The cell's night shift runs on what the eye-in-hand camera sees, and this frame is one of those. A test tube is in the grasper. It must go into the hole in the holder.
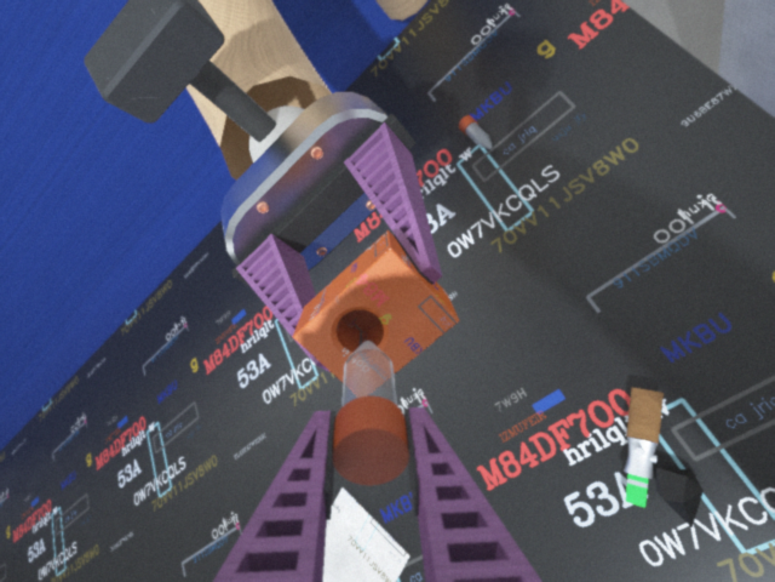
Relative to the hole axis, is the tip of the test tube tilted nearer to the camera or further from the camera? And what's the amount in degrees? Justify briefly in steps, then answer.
If it were straight, the test tube would be seen about 26° from end-on
It's seen about 33° from end-on
Its rear end leans 33 - 26 = 7° further from the camera, so its tip points nearer to the camera
So: 7° nearer

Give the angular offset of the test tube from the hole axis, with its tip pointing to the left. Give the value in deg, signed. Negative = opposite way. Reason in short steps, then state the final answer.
Tip at (368, 345)
30 mm back along its center line: (369, 411)
If it were straight, that would be at (366, 399)
The difference has a component of 3.9 px to the right
At about 4.08 px/mm, that's 3.9 / 4.08 = 1.0 mm
Its rear end leans asin(1.0 / 30) = 2° that way, so its tip points to the left
So: 2
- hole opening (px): (359, 333)
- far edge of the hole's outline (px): (358, 355)
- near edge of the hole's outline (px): (360, 311)
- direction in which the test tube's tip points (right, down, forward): [-0.04, -0.44, 0.90]
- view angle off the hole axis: 25°

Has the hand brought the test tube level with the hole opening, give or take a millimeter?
no
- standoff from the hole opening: 9.2 mm
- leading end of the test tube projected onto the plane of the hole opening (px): (368, 333)
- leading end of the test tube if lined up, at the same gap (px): (359, 346)
